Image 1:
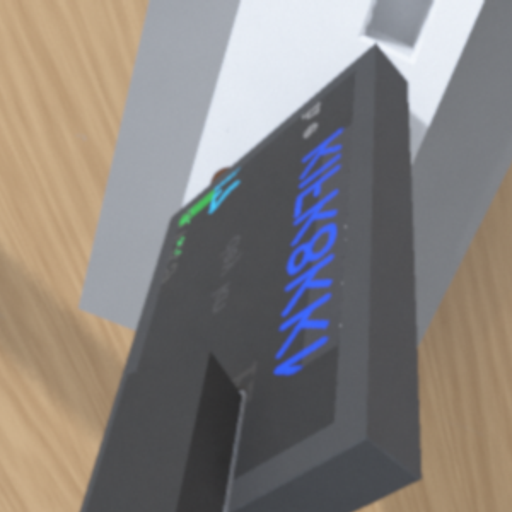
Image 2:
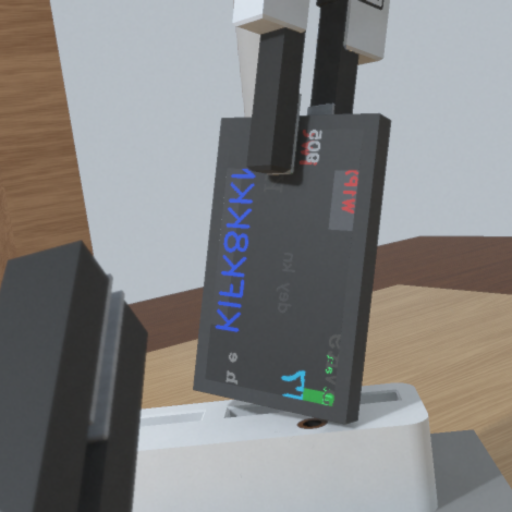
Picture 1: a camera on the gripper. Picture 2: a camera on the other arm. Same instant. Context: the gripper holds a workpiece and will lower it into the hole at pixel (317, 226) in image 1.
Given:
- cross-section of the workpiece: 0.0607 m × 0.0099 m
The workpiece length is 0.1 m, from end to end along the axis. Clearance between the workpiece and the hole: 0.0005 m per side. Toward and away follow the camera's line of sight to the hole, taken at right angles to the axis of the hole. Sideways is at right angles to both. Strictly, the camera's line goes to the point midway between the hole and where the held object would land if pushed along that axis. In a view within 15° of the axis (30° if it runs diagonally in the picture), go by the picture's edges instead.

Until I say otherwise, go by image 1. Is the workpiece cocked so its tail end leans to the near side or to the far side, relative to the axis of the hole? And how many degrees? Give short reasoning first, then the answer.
Tip at [281, 153]
50 mm back along its center line: [255, 306]
If it were straight, that would be at [230, 232]
The difference has a component of 58.6 px to the far side
At about 5.5 px/mm, that's 58.6 / 5.5 = 10.7 mm
Its tail end leans asin(10.7 / 50) = 12° that way, so its tip points to the near side
So: 12° to the far side
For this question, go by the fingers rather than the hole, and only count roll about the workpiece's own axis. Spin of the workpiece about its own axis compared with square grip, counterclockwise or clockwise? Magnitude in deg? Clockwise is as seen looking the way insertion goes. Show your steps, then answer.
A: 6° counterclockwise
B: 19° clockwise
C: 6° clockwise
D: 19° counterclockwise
Across its tip, its midline runs from [264, 136] to [297, 170]
Square in the fingers, that would run from [270, 133] to [291, 173]
So it's rolled about 19° counterclockwise
So: D
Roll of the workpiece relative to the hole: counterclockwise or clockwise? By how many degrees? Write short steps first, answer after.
Across its tip, its midline runs from [264, 136] to [297, 170]
Matched to the hole, that would run from [258, 145] to [303, 161]
So it's rolled about 28° clockwise
So: 28° clockwise
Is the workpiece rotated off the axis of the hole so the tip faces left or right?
Left
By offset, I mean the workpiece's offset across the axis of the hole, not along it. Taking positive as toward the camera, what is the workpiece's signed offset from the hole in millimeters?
+12.2 mm
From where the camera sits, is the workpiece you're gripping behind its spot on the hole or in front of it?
In front
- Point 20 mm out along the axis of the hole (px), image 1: [305, 257]
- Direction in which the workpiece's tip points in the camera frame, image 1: [0.01, -0.75, 0.66]
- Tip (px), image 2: [271, 404]
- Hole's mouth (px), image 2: [311, 403]
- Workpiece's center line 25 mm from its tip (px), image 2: [278, 333]
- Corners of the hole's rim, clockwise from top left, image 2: [228, 407], [395, 390], [399, 399], [226, 417]
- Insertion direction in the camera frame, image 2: [0.14, 0.98, 0.16]
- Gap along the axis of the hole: 5.3 mm
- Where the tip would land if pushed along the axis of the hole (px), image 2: [273, 419]
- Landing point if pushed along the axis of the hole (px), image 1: [285, 147]
